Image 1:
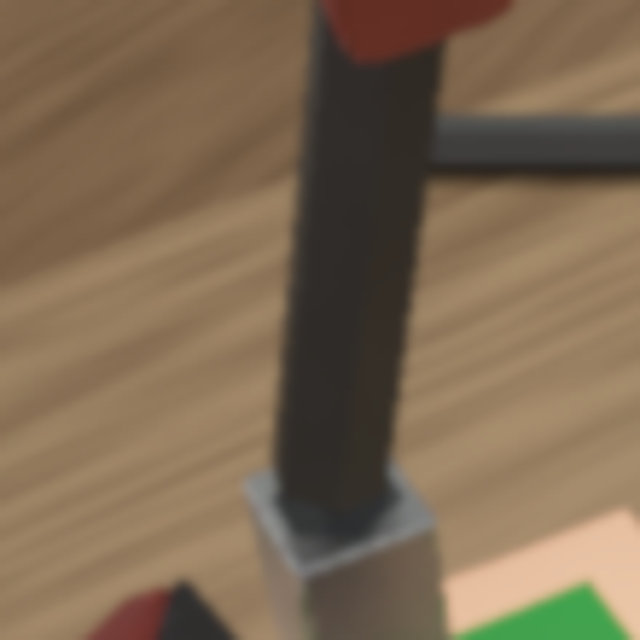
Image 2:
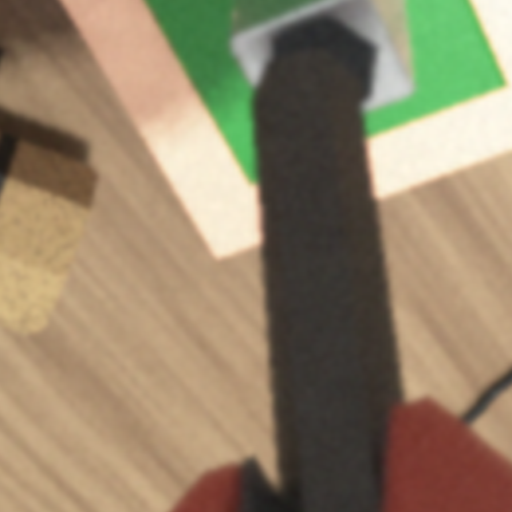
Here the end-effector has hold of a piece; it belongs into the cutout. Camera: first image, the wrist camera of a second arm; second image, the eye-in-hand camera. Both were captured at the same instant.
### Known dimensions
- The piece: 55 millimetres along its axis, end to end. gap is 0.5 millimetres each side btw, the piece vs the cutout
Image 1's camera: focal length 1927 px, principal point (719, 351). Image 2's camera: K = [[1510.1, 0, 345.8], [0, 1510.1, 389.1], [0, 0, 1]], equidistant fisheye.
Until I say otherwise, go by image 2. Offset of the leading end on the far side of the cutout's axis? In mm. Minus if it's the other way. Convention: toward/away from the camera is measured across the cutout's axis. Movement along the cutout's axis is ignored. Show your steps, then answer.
Image 2: leading end at (304, 89), cutout at (323, 68)
Image 1: leading end at (329, 475), cutout at (337, 498)
Let g be the gap along the axis, d the offset away from image 2's camera, and s the offset to the right in image 2
s ≈ -1.7 mm
In image 2 it looks 1.8 mm out along the axis: 0.47 g + 0.88 d + 0.01 s = 1.8
In image 1 it looks 1.9 mm out along the axis: 0.76 g - 0.12 d + 0.64 s = 1.9
Solving: g = 3.9 mm, d = 0.0 mm
Answer: 0.0
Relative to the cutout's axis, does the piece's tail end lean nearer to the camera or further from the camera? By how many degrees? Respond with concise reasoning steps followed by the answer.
If it were straight, the piece would be seen about 29° from end-on
It's seen about 42° from end-on
Its tail end leans 42 - 29 = 13° further from the camera, so its leading end points nearer to the camera
Answer: 13° further
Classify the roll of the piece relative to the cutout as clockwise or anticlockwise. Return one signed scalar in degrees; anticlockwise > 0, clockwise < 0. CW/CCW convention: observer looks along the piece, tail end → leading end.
-12
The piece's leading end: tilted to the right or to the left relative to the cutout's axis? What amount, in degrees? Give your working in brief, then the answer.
Leading end at (304, 89)
30 mm back along its center line: (332, 350)
If it were straight, that would be at (301, 287)
The difference has a component of 31.4 px to the right
At about 13.4 px/mm, that's 31.4 / 13.4 = 2.3 mm
Its tail end leans asin(2.3 / 30) = 4° that way, so its leading end points to the left
Answer: 4° left
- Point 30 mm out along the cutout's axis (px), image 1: (281, 193)
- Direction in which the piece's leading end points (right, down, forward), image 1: [-0.19, 0.83, 0.52]
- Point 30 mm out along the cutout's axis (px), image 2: (324, 256)
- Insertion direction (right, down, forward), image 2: [-0.02, -0.65, 0.76]
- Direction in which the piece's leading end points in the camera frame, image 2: [-0.09, -0.80, 0.60]
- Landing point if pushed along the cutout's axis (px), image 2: (304, 68)
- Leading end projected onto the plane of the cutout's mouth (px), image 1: (335, 511)
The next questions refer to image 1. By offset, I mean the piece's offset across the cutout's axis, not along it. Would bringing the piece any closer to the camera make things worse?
Yes
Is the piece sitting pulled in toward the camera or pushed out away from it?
Pulled in toward the camera, 1.7 mm.
